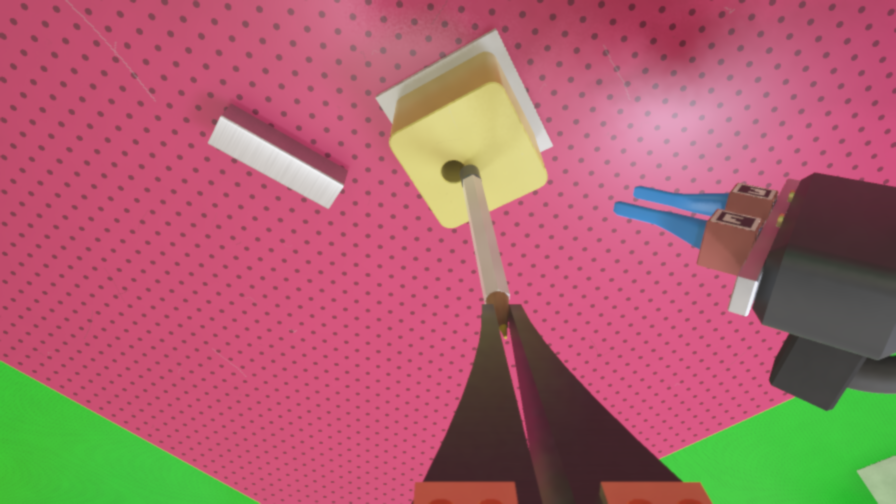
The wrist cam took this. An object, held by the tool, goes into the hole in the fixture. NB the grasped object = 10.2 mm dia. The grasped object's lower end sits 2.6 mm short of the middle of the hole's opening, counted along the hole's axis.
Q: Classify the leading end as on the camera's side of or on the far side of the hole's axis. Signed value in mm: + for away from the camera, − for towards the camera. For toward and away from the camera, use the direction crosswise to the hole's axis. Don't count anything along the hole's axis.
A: -0.4

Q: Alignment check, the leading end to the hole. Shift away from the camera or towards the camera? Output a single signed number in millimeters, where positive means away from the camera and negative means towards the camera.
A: 0.4

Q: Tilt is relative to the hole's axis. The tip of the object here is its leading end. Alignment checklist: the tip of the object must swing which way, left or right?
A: right

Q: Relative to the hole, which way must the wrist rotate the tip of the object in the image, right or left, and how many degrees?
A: Right, 4 degrees

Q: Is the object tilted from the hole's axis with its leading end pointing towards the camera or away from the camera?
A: Towards

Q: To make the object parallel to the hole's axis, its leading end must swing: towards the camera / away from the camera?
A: Away

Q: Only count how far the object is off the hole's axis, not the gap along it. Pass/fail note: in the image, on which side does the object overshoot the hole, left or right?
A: Right

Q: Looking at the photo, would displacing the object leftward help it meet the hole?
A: Yes
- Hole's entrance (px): (453, 171)
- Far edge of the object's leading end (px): (469, 179)
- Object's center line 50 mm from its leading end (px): (481, 227)
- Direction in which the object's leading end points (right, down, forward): [-0.07, -0.59, 0.81]
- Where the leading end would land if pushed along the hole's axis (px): (469, 170)
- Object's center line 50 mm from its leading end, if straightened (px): (473, 225)
